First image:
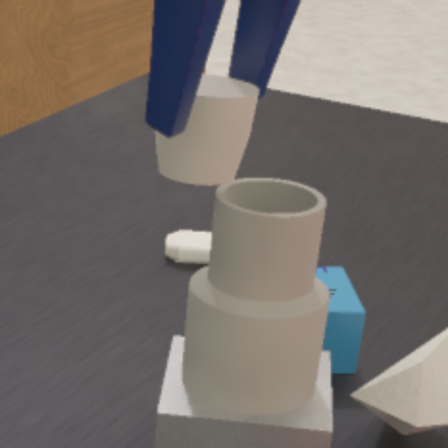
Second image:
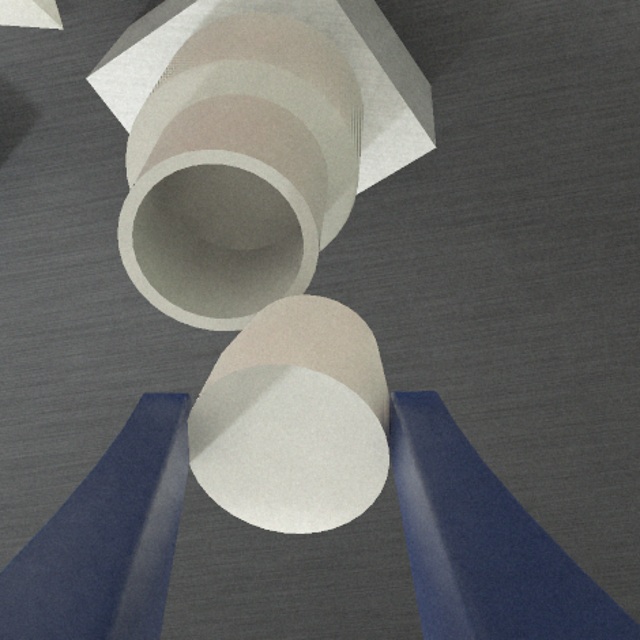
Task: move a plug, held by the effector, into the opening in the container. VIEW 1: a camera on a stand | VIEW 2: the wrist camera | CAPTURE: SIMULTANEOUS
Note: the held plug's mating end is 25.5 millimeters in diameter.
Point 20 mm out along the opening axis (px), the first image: [279, 124]
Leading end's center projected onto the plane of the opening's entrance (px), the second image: [313, 335]
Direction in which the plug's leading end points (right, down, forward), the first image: [-0.09, 0.86, 0.50]
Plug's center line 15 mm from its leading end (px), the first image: [203, 118]
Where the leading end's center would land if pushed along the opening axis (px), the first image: [194, 193]
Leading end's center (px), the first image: [196, 173]
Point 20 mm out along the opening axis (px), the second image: [195, 310]
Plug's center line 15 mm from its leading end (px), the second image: [295, 413]
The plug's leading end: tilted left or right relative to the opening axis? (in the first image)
Left
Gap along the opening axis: 5.7 mm
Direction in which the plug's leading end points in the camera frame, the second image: [0.15, -0.43, 0.89]
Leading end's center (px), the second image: [310, 355]
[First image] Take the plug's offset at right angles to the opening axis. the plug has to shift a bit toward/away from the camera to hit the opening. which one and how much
away, 2.8 mm
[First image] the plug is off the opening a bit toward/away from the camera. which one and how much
toward, 2.8 mm
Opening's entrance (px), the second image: [217, 243]
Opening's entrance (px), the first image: [270, 196]
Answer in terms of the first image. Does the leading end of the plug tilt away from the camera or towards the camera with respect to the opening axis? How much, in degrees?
3.2 degrees towards
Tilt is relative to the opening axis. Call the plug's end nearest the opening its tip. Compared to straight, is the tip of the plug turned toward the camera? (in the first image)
Yes
